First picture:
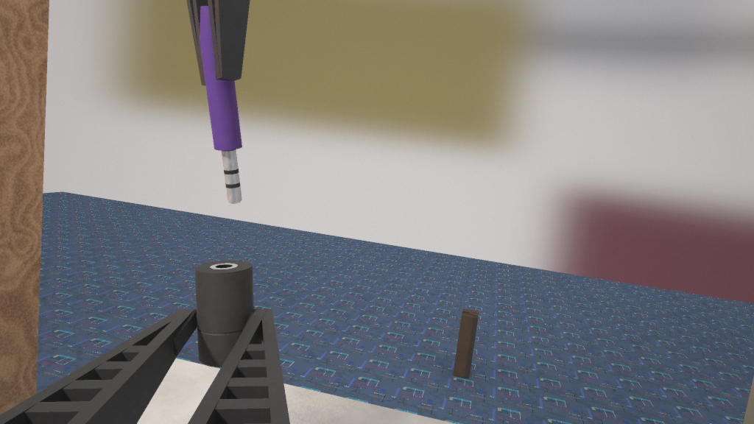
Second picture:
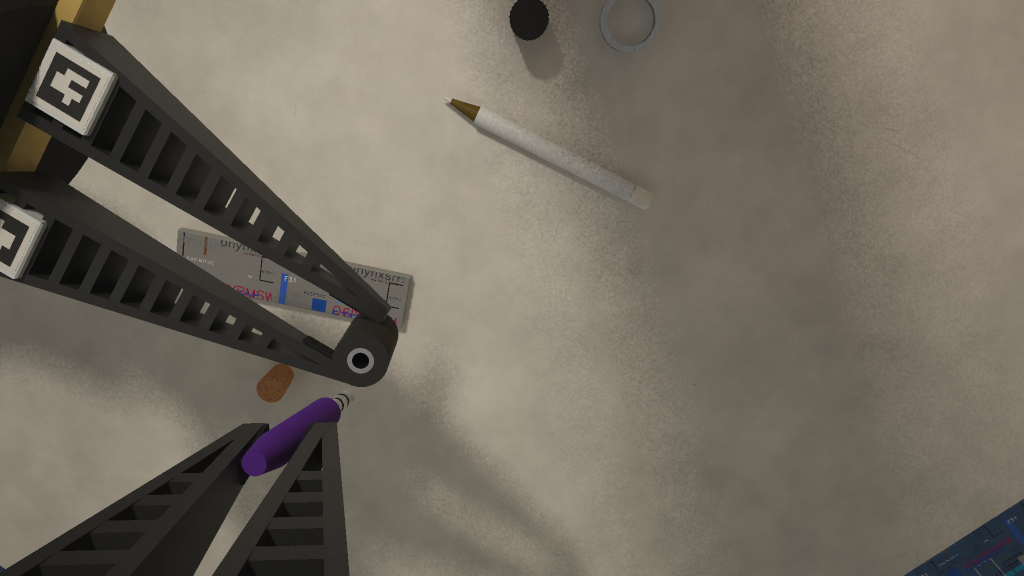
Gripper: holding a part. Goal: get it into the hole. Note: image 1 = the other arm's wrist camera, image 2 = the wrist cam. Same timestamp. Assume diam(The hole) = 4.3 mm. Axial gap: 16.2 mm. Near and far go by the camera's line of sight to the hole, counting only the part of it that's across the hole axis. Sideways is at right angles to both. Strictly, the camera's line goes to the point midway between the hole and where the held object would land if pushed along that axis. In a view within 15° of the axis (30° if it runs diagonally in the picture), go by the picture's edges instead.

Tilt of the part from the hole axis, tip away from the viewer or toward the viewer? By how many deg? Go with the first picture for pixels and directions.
11° away
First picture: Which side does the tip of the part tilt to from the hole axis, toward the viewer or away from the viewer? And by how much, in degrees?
11° away
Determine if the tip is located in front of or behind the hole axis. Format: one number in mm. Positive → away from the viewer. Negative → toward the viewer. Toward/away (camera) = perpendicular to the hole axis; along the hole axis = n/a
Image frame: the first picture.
0
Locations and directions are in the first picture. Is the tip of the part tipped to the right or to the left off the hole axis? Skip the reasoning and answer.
Right
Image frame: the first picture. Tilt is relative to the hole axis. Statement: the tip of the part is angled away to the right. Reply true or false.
true
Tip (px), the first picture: [235, 202]
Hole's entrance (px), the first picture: [224, 266]
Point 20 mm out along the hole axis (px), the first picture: [221, 187]
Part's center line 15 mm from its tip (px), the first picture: [227, 143]
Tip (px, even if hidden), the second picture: [347, 396]
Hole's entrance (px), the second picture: [360, 360]
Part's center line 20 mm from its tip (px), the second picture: [314, 420]
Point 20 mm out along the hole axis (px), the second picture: [346, 389]
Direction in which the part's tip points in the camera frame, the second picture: [0.10, -0.08, 0.99]
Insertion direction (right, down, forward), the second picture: [-0.06, -0.22, 0.97]
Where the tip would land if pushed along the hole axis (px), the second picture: [359, 372]
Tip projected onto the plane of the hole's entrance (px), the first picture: [237, 265]
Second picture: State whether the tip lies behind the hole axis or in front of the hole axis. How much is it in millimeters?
3 mm behind
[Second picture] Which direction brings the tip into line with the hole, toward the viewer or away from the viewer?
Toward
